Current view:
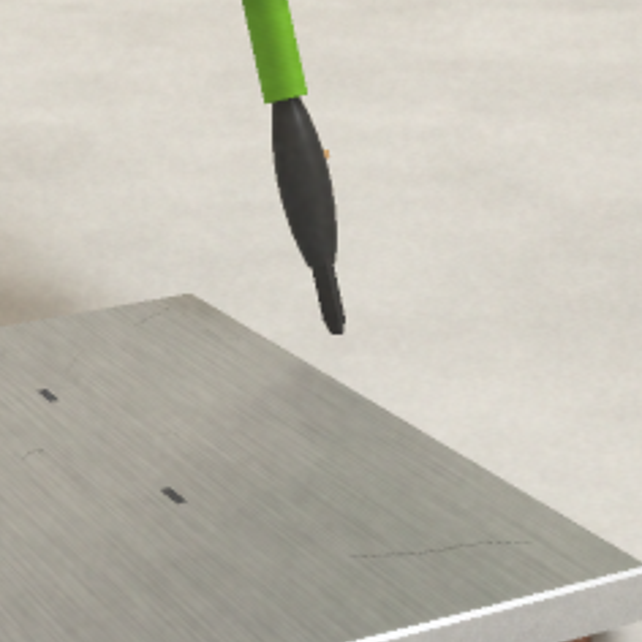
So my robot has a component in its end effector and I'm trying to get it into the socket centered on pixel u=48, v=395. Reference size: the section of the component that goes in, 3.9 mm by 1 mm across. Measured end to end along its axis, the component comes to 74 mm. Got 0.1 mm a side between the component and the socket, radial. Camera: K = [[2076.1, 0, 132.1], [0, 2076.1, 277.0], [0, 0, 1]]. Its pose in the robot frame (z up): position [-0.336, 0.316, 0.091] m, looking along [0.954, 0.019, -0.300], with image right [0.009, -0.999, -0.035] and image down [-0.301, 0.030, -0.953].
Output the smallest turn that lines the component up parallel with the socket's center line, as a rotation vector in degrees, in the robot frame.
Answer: [11, -14, 0]

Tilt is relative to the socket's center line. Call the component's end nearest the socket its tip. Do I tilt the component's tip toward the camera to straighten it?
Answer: No.

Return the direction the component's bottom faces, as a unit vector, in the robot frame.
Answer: [-0.24, -0.19, -0.95]

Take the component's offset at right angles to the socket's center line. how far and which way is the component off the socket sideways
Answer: 33.6 mm right

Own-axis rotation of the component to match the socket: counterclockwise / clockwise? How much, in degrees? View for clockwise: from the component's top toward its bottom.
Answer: Unclear from this view: probably between 16° clockwise and 23° counterclockwise. A closer look or another angle would help.

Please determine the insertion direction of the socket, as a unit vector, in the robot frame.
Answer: [0.00, 0.00, -1.00]

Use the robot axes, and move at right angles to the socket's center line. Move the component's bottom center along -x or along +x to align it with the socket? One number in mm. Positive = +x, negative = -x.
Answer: -16.5

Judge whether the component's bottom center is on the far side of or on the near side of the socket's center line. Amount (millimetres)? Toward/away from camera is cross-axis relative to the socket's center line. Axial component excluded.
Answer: 16.9 mm to the far side

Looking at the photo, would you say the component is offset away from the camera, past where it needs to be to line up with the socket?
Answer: Yes

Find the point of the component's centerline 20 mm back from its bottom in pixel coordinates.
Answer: x=301, y=170

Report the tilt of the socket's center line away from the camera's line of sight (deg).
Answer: 69

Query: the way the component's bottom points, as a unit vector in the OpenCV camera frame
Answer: [0.22, 0.97, 0.06]

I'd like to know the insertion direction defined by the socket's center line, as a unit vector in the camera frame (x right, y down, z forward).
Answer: [0.03, 0.95, 0.30]

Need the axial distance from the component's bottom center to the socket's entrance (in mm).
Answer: 0.5

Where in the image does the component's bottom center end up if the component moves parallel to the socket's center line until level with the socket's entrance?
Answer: x=337, y=338

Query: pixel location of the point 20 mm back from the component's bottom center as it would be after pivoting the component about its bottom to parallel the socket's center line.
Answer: x=336, y=172

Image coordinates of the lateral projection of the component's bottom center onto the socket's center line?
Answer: x=48, y=391
